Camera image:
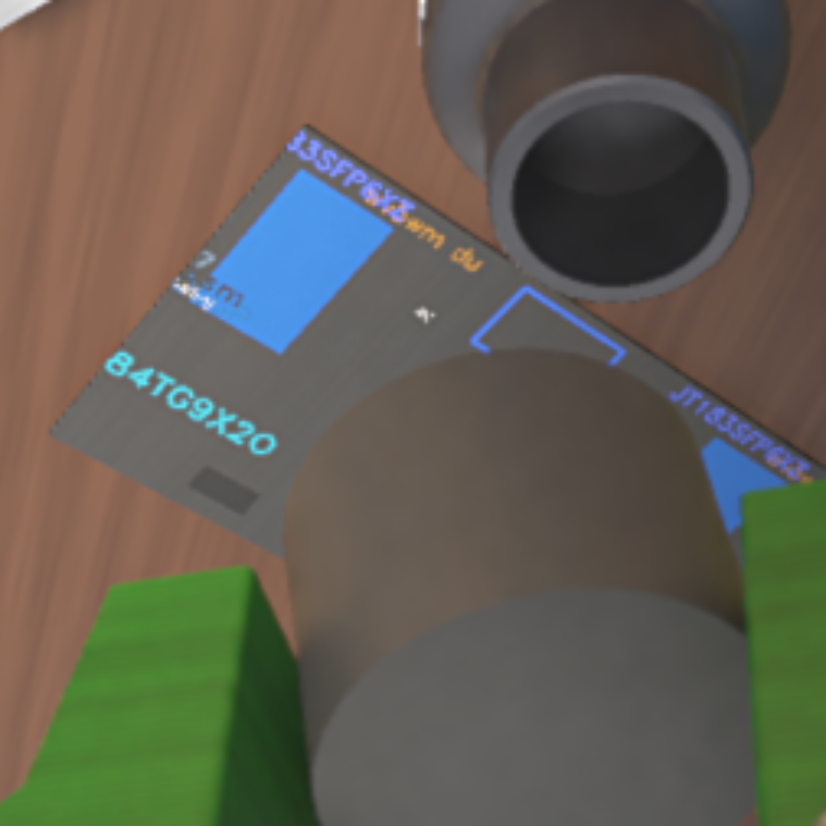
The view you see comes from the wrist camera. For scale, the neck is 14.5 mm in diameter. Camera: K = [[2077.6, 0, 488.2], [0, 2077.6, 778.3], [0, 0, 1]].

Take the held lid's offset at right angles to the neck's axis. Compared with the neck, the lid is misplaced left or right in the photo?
Left
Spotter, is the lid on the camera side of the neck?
Yes
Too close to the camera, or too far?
Too close.
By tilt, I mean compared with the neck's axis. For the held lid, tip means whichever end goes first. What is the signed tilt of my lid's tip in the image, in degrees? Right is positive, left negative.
-7°
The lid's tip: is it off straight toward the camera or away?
Away, by 2°.
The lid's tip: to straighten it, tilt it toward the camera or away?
Toward, by 2°.
